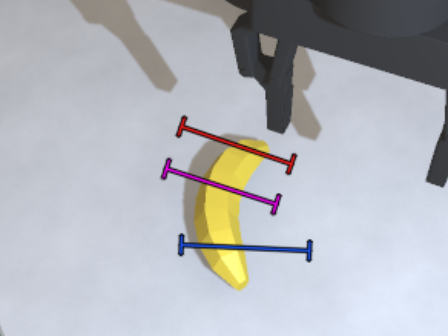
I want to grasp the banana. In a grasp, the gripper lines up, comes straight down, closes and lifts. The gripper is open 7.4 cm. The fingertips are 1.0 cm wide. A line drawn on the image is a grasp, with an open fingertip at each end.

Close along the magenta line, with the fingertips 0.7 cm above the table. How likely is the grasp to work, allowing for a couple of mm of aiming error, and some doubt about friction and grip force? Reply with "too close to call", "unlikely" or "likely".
likely
